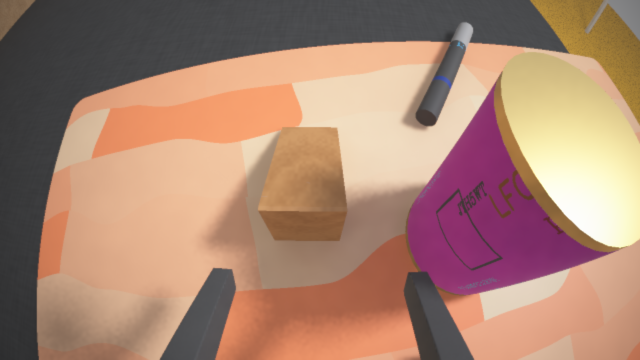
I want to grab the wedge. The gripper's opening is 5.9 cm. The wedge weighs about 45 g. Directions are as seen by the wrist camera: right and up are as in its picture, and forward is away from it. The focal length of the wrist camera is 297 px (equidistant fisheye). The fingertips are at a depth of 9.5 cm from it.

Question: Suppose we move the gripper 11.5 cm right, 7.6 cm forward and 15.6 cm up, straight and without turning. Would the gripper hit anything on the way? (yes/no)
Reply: yes
